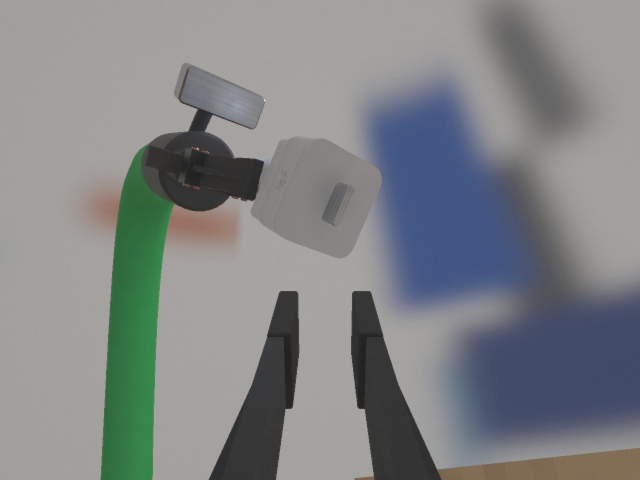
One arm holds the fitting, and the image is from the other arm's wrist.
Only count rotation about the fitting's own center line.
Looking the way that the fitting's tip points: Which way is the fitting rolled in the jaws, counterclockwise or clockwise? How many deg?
counterclockwise, 6.7 degrees
